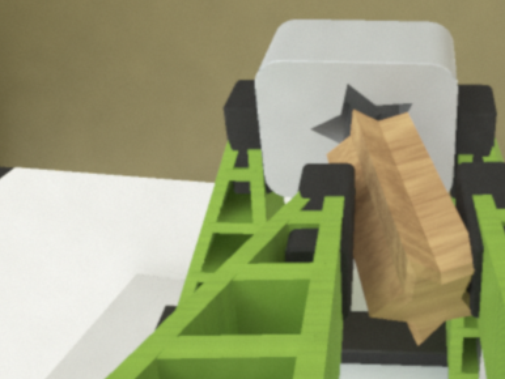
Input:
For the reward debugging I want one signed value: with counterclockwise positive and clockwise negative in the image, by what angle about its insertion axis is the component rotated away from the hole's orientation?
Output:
6°

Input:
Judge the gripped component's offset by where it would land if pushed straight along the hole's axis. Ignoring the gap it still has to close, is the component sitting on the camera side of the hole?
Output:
Yes

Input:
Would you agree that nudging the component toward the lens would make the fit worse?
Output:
Yes

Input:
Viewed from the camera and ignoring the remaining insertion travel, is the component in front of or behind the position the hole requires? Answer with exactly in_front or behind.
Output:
in_front

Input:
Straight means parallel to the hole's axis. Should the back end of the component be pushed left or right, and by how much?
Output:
Left, 16°

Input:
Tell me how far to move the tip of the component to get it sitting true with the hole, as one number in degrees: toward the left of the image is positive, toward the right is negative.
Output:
-16°

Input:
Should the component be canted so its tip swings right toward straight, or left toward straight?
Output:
Right

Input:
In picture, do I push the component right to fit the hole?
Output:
No

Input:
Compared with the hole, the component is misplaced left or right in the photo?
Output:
Right
